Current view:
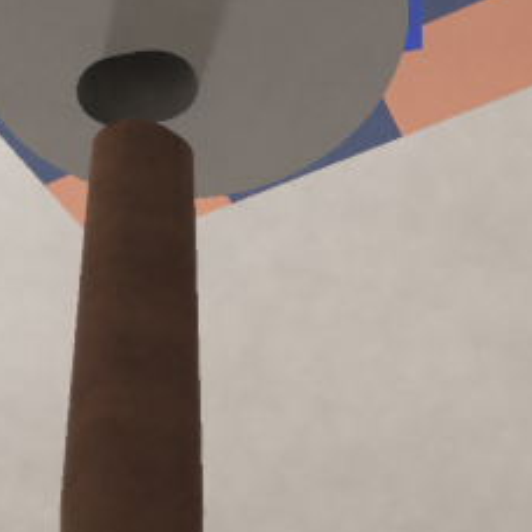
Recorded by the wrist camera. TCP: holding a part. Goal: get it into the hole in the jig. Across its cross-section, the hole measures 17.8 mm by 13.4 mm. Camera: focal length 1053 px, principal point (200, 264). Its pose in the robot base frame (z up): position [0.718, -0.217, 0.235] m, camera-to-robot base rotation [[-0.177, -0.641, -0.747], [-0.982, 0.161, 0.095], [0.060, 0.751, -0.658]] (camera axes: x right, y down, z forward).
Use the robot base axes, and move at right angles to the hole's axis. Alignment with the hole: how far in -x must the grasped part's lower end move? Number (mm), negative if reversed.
-2.2

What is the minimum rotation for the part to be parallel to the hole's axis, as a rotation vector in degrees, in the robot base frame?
[1, -5, 0]

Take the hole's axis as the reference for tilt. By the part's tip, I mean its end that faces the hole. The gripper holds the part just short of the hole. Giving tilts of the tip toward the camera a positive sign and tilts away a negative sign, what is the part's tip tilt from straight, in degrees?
-5°

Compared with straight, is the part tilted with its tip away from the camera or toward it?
It's tilted with its tip away from the camera.

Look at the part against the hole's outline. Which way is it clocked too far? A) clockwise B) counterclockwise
A

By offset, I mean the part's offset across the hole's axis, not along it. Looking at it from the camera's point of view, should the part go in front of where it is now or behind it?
front

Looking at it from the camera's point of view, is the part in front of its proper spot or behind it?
behind

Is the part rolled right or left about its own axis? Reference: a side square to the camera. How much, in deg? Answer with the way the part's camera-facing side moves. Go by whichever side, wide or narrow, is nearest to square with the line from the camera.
right, 17°

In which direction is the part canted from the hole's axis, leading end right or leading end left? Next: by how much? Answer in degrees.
right, 2°

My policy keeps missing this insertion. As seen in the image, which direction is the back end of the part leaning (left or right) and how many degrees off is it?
Left, 2 degrees

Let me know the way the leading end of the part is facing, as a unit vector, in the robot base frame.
[-0.09, -0.02, -1.00]
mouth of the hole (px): (137, 90)
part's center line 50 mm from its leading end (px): (134, 418)
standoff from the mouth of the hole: 8.0 mm
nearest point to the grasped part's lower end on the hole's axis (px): (138, 126)
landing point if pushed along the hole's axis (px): (142, 101)
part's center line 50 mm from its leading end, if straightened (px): (153, 440)
